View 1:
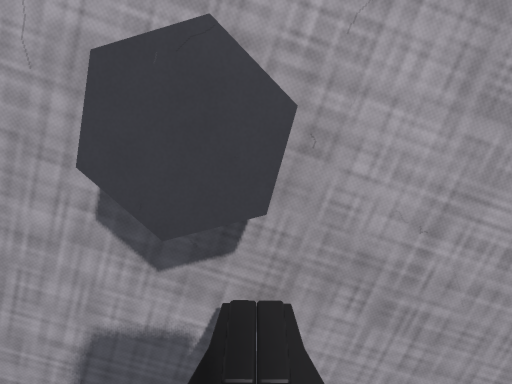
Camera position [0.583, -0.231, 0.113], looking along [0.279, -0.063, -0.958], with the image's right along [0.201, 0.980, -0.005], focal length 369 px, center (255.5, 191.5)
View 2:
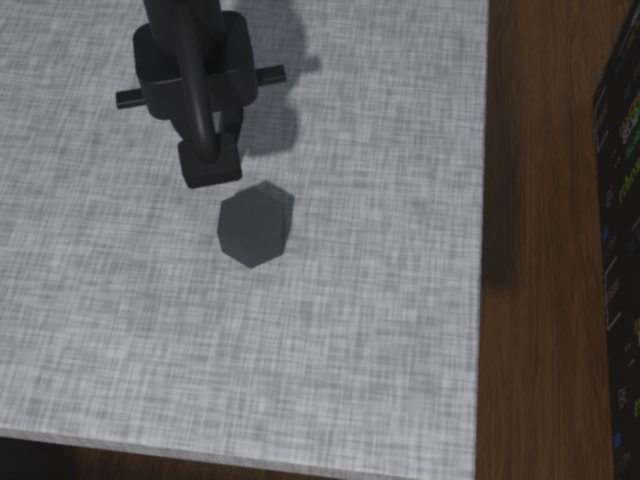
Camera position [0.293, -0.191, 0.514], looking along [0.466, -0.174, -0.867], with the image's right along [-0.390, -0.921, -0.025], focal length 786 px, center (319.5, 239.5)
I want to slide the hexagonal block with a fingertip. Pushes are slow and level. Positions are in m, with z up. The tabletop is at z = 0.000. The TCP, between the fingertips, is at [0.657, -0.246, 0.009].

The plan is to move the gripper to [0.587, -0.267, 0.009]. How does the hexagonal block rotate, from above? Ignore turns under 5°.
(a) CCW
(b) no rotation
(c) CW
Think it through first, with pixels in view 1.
The push goes from [256, 321] to [134, 123].
In view 1, it goes mostly up.
The center of mass is at [194, 129]. Projected to the push's height, it's at [197, 126].
The push's line passes left of the center of mass.
Pushing up, left of the center of mass, turns it clockwise.
Answer: c

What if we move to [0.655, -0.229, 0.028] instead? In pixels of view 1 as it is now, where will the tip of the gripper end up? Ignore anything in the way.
[316, 347]
